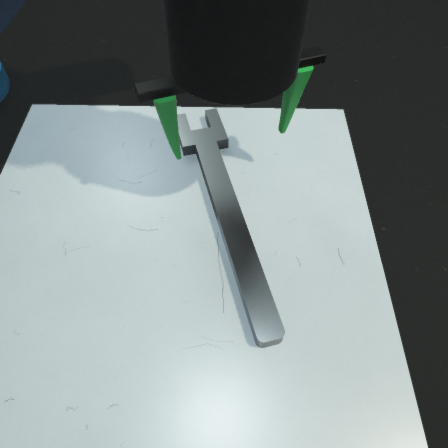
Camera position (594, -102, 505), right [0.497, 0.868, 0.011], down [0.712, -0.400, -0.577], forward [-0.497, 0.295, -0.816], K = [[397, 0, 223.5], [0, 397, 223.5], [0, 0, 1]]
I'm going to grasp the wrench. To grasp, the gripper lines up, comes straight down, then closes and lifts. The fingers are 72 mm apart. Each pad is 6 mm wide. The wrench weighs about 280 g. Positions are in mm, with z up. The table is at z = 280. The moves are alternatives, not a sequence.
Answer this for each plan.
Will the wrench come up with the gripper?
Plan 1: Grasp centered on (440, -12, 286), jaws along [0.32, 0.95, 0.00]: Yes
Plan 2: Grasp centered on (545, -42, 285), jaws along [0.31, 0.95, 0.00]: No
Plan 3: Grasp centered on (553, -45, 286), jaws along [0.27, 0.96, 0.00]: No
